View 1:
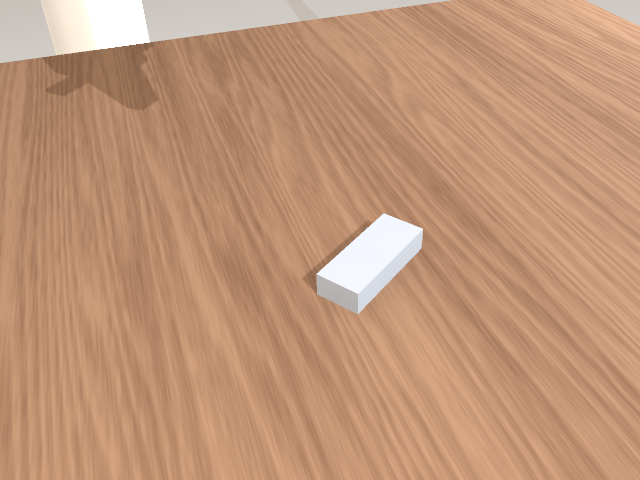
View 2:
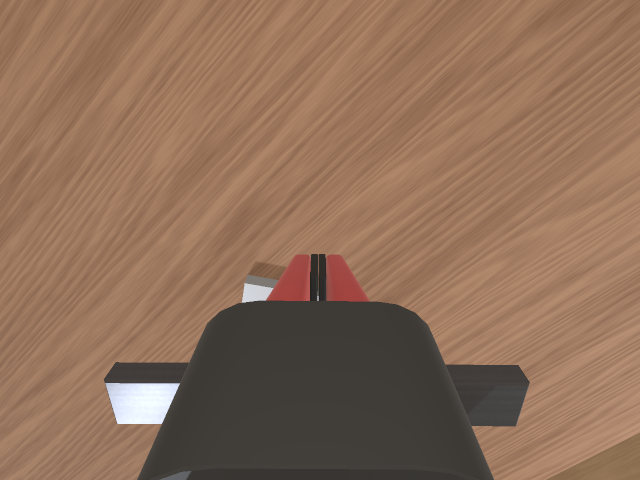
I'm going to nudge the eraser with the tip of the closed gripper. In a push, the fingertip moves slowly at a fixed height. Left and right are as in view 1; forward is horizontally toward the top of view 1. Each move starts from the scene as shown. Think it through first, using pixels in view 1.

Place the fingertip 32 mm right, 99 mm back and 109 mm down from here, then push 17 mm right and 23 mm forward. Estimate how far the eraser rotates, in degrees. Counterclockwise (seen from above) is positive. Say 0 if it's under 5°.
Center of mass: (371, 260)
Path: (300, 332) to (341, 292)
The line of the push goes through the center of mass.
That leaves almost no lever to turn it.
Answer: 0

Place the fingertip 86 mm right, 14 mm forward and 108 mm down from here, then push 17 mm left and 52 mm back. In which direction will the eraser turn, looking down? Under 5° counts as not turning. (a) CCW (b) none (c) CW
Center of mass: (371, 260)
Path: (406, 172) to (383, 233)
The line of the push goes through the center of mass.
That leaves almost no lever to turn it.
Answer: b
